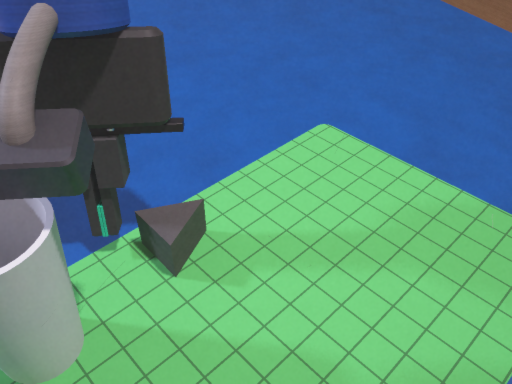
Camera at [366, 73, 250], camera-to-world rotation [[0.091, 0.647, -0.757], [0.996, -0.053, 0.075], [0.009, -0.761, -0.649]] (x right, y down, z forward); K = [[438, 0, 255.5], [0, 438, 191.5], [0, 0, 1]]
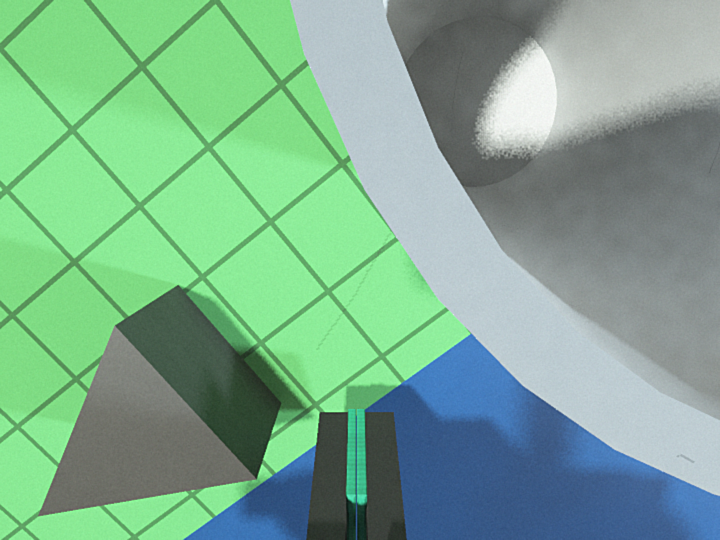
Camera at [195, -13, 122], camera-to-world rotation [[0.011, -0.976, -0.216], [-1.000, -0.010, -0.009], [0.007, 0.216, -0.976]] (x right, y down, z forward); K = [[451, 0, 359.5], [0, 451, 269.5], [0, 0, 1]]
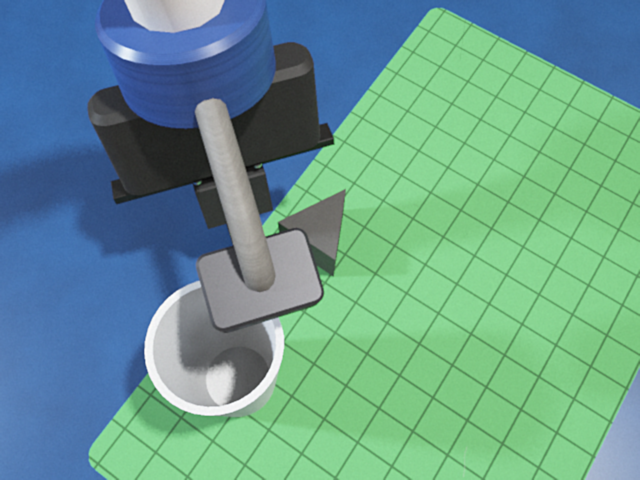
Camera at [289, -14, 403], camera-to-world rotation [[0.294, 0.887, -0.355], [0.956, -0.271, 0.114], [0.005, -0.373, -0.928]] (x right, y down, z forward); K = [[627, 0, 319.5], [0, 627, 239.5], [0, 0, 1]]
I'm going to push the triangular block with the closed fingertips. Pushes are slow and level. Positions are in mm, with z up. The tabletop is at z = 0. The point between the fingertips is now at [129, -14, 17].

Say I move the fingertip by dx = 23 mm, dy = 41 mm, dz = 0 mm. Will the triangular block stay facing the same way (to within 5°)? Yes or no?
No
